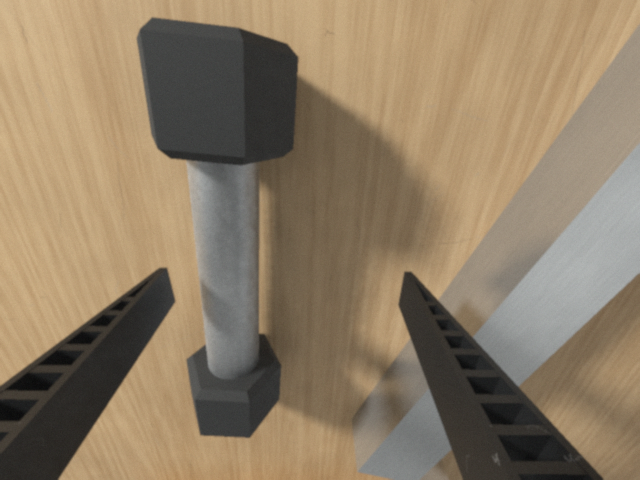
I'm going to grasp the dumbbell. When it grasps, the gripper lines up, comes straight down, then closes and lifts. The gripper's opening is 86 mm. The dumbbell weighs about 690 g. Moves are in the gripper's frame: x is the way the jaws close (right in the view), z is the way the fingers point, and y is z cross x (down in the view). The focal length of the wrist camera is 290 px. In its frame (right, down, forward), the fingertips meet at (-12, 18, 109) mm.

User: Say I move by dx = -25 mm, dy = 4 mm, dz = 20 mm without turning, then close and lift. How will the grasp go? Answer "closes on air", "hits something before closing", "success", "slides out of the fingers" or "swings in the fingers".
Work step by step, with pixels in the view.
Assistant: Open fingertips: (137, 265) and (333, 269)
Their height above the table: 14 mm
Way in: clear.
The fingers overlap it by 19 mm from their tips.
Width at the pads: 24 mm
Once gripped, the pads press on it head-on.
Weight: about 690 g
Center of mass: (229, 273), 1 mm horizontally from the middle of where it's gripped
The pads can hold that.
Answer: success

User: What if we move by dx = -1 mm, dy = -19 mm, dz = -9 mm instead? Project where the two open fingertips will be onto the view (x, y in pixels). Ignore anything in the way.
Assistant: (141, 250) and (413, 255)

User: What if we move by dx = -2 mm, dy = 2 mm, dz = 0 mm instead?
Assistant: (167, 289) and (395, 292)
